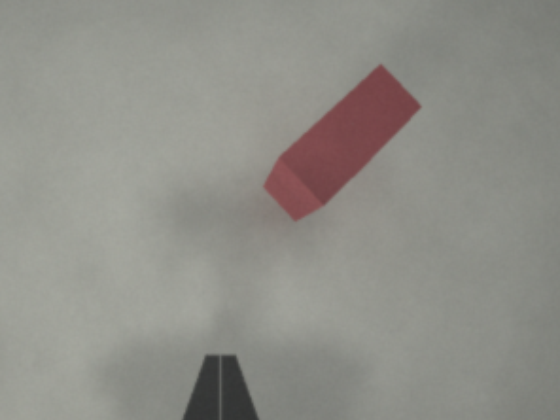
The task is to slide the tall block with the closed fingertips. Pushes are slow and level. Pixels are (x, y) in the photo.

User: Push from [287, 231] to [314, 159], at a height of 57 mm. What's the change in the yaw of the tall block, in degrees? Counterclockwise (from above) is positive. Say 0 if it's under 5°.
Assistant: -10
